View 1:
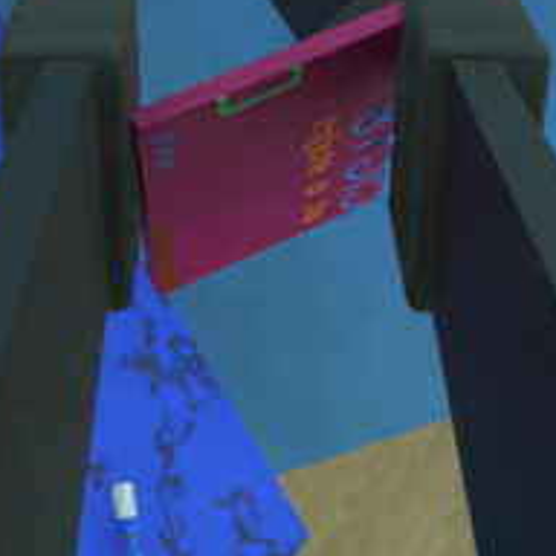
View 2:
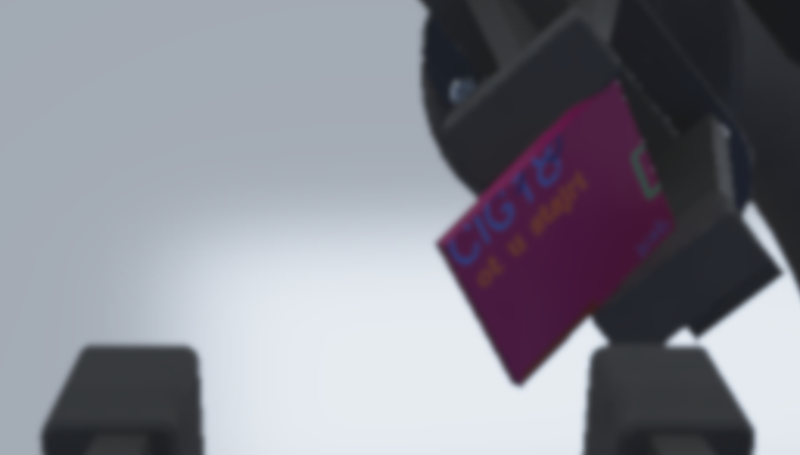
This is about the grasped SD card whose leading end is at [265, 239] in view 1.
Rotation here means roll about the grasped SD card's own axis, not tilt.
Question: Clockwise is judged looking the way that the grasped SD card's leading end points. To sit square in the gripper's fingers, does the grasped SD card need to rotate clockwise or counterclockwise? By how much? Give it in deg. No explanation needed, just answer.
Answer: clockwise, 26 degrees
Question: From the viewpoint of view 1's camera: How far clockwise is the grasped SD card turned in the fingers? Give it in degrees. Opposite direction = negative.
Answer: -26
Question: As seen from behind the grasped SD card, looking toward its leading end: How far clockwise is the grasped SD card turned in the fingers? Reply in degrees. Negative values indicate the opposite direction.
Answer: -26
